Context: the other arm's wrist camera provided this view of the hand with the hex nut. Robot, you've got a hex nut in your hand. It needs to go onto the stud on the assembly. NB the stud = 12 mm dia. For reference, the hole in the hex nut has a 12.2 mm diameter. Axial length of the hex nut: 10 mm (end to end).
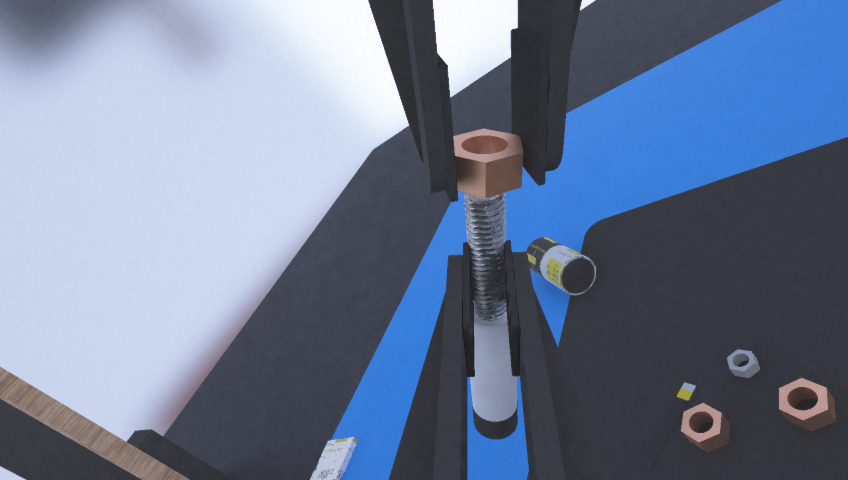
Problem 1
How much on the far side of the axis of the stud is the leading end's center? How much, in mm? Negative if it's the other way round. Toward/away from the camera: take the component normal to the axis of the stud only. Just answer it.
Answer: -2.0

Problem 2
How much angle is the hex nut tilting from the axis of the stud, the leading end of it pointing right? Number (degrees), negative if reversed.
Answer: -2.7

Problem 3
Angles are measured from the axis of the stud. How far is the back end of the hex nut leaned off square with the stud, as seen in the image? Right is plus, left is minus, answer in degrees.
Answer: 2.7°

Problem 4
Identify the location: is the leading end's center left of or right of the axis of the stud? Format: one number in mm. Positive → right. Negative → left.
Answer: 0.2

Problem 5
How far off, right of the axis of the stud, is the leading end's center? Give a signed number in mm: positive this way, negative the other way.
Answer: 0.2

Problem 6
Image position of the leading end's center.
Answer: [484, 179]

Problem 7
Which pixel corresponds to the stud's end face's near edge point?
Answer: [484, 199]

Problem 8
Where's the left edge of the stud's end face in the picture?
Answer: [463, 190]

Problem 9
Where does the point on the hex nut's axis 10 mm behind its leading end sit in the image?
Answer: [484, 145]

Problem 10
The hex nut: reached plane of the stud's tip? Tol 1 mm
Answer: No

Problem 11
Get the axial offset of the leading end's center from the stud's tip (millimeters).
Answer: 4.2 mm

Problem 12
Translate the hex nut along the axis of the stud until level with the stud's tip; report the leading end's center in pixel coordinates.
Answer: [485, 192]

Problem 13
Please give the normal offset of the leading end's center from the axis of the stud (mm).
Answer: 2.0 mm

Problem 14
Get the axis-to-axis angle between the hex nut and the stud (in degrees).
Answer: 2.8°
